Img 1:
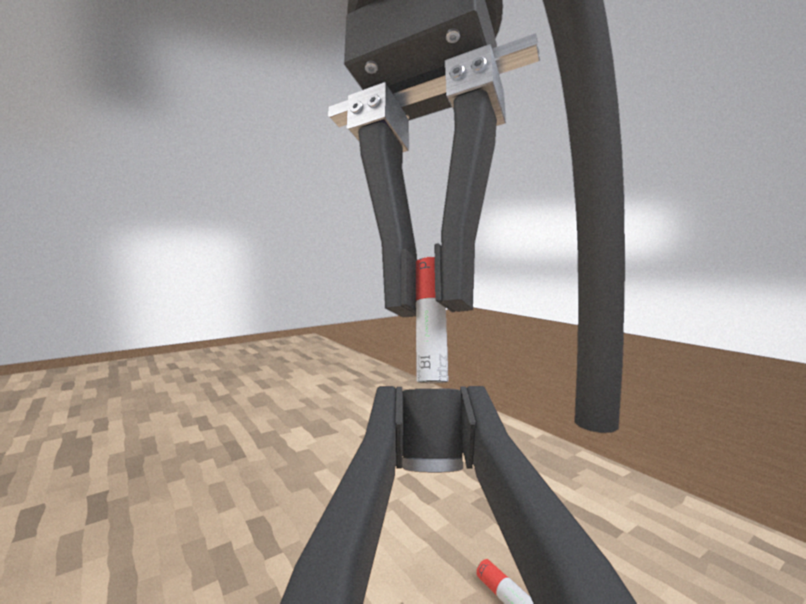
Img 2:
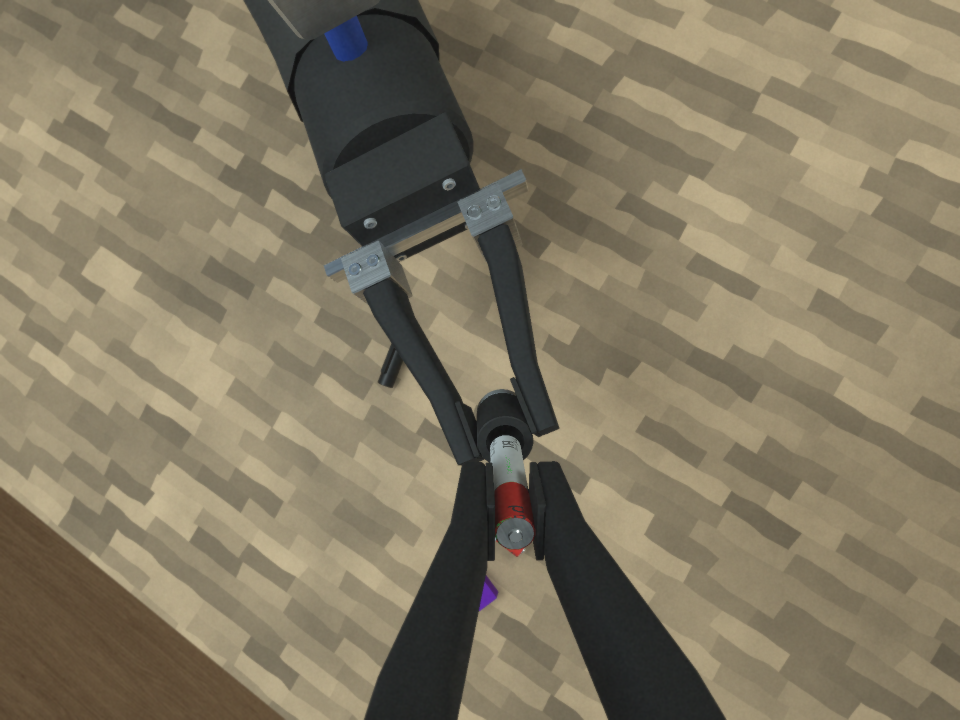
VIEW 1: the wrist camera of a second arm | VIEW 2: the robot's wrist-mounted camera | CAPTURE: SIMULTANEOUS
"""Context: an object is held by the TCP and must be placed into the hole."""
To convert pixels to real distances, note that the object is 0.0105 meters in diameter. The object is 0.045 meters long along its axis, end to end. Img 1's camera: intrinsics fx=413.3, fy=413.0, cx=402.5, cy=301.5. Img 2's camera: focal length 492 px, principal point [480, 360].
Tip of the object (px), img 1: [432, 382]

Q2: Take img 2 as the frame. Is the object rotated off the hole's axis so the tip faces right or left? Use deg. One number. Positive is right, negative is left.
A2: 0
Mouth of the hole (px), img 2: [505, 442]
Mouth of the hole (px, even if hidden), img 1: [431, 390]
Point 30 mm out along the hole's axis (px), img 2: [511, 492]
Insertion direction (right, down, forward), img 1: [0.00, 0.96, -0.27]

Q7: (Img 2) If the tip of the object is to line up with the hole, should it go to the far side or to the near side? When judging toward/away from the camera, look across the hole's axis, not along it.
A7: Near side

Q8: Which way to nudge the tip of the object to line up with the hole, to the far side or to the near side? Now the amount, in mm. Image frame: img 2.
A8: Near side, 1.0 mm
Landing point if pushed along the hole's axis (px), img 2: [504, 445]
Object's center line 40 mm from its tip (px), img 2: [514, 523]
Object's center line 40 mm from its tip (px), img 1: [430, 271]
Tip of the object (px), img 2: [505, 448]
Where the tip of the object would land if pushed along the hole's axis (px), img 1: [432, 390]
